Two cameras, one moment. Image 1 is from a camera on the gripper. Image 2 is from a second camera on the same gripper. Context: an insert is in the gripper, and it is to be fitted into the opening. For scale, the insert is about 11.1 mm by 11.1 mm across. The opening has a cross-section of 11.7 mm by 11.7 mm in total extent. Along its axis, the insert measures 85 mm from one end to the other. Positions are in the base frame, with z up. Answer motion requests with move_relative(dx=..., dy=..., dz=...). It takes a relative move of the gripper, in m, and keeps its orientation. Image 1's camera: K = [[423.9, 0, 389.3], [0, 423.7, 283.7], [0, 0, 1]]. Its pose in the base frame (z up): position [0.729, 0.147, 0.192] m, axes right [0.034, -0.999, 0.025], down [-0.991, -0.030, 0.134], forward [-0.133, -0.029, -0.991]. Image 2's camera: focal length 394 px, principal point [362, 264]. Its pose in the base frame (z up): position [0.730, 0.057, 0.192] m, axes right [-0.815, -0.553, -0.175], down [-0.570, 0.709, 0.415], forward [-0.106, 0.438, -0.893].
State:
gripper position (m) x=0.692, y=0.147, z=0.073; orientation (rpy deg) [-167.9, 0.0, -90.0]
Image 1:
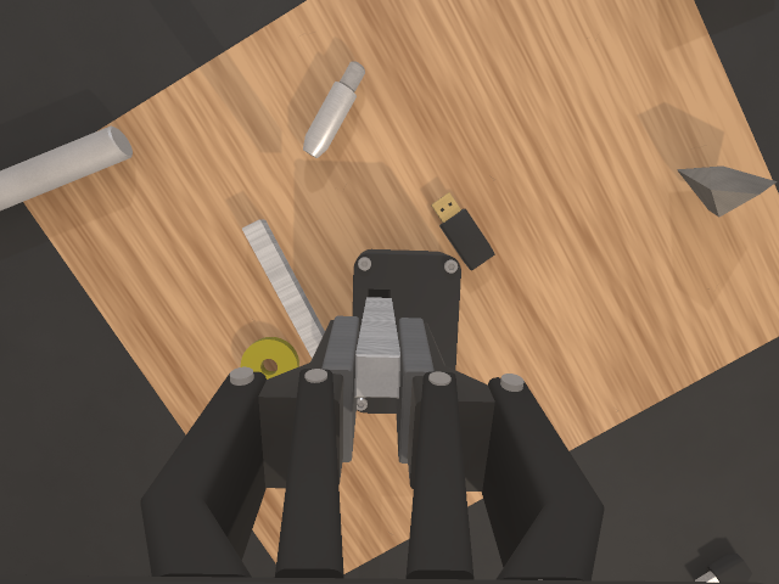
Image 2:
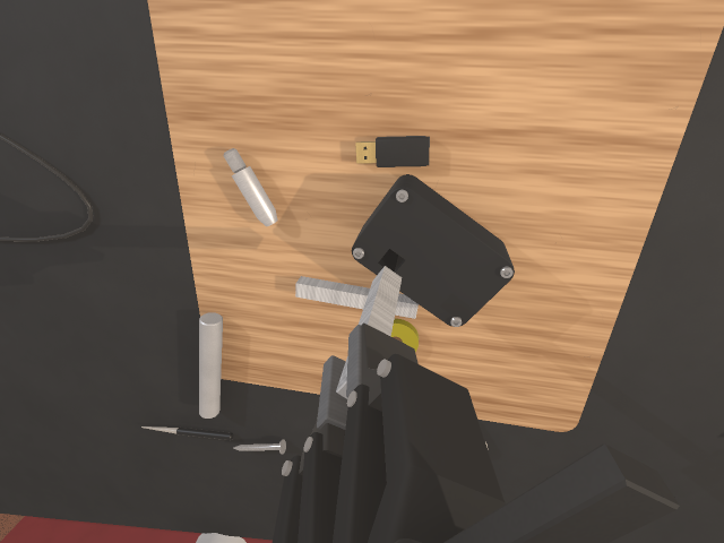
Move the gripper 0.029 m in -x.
move_relative(dx=-0.029, dy=0.000, dz=0.000)
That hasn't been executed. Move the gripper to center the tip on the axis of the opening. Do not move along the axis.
move_relative(dx=0.000, dy=0.000, dz=0.000)
